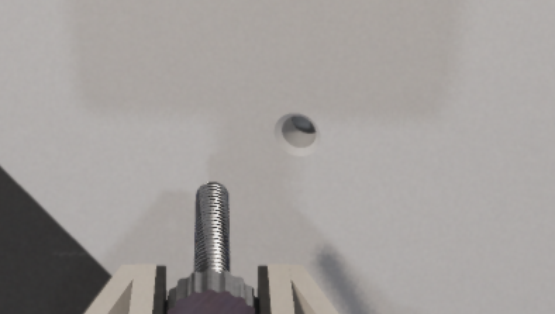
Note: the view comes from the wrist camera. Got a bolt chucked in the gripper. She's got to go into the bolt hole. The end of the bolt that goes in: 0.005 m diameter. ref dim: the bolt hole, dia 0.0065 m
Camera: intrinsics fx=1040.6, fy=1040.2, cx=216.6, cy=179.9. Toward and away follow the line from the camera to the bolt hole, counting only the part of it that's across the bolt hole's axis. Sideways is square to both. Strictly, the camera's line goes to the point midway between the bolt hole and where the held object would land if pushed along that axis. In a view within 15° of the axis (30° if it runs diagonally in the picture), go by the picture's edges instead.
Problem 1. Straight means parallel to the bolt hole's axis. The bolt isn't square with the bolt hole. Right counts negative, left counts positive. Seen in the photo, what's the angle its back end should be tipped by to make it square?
18°
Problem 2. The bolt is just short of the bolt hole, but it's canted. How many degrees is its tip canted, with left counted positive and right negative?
+18°
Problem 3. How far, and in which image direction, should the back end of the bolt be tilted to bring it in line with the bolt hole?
18° to the left
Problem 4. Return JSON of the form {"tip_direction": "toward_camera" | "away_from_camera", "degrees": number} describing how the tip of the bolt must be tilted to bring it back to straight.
{"tip_direction": "toward_camera", "degrees": 10}
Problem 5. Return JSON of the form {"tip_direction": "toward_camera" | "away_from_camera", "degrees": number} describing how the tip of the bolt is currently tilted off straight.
{"tip_direction": "away_from_camera", "degrees": 10}
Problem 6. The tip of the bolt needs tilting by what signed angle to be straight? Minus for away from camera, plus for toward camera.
+10°
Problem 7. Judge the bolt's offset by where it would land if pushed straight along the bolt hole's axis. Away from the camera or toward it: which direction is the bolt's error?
Toward the camera.
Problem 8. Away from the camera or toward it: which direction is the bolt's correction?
Away from the camera.
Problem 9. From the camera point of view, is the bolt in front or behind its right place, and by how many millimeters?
In front, 6.9 mm
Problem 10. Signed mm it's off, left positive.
6.1 mm
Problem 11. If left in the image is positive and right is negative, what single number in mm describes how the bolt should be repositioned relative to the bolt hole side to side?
-6.1 mm
